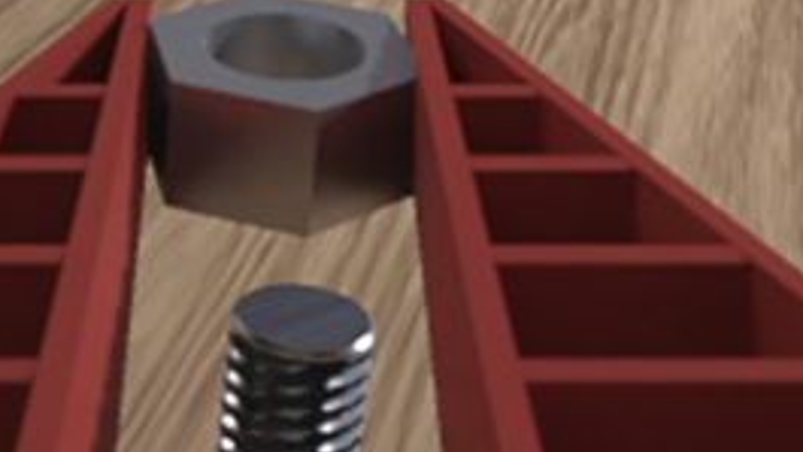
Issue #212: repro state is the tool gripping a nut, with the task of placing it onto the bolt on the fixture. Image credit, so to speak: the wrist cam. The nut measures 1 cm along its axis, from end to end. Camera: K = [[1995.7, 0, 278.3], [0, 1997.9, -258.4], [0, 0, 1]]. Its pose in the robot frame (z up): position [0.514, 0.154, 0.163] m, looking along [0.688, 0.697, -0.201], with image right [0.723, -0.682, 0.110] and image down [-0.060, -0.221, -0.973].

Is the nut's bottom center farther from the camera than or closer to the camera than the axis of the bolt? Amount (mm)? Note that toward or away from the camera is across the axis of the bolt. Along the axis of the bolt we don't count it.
Closer, 3 mm
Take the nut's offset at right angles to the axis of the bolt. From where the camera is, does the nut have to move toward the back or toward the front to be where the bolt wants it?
back
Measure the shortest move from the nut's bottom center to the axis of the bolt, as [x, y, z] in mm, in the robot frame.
[4.4, -0.7, 0.0]
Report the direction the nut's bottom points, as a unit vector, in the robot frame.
[0.07, 0.02, -1.00]
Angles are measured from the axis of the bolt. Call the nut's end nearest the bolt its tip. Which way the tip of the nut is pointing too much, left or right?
It points too much to the right.
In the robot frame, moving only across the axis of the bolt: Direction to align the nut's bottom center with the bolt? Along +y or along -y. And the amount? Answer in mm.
-y, 1 mm
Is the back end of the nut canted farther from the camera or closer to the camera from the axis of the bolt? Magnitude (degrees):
Closer, 4°
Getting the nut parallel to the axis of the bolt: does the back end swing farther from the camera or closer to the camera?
Farther
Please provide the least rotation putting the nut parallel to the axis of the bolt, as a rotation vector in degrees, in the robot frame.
[-1, 4, 0]
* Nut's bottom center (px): (276, 168)
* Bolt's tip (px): (304, 316)
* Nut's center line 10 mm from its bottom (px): (285, 48)
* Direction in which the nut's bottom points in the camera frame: [-0.07, 0.96, 0.26]
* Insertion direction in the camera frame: [-0.11, 0.97, 0.20]
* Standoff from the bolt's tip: 13 mm
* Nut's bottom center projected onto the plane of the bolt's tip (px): (257, 327)
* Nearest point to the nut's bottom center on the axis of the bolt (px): (323, 159)
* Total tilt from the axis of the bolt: 4°
